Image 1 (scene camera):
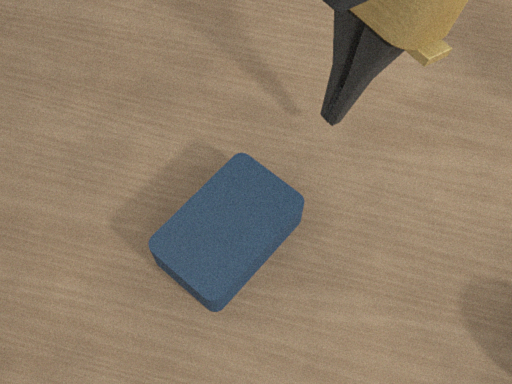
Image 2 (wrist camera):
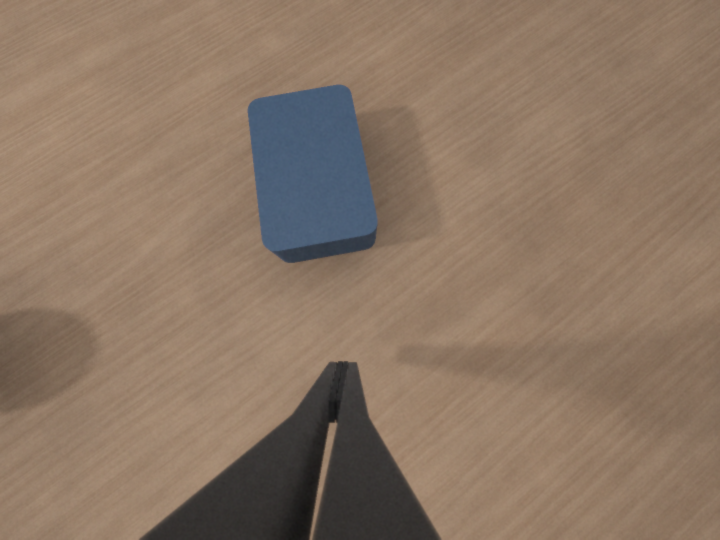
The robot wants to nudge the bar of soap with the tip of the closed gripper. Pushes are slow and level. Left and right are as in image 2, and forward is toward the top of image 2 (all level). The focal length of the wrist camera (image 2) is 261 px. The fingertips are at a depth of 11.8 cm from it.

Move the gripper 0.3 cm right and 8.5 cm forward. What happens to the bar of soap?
It slides, and turns counterclockwise by about 15° (seen from above).

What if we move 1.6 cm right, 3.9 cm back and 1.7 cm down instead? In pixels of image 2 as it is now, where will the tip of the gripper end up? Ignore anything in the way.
(378, 448)

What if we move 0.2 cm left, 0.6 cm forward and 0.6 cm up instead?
(336, 358)
